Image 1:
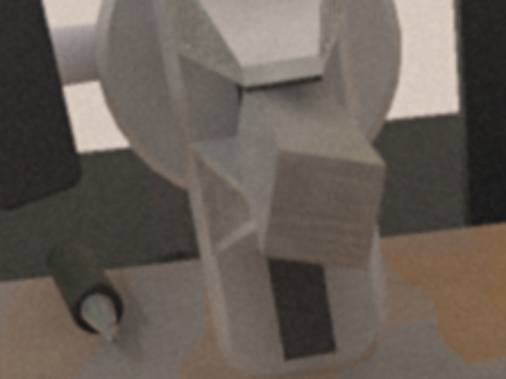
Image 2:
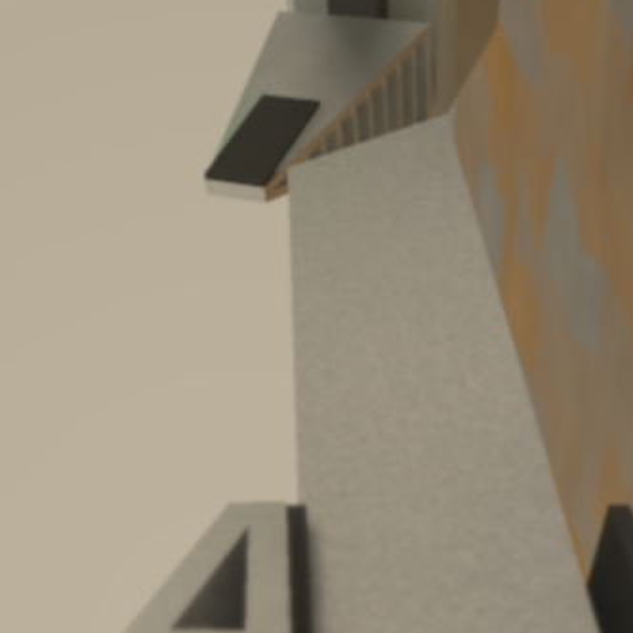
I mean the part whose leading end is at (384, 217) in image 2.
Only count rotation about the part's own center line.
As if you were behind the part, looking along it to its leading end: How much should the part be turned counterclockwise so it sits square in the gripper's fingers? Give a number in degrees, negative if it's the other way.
-18
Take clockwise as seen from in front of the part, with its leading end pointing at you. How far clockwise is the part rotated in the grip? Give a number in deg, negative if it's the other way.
18
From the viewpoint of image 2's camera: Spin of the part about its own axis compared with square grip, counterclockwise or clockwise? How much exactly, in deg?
Counterclockwise, 18°
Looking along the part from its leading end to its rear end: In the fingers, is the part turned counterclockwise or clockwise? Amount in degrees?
Clockwise, 18°
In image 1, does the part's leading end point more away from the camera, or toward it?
Toward
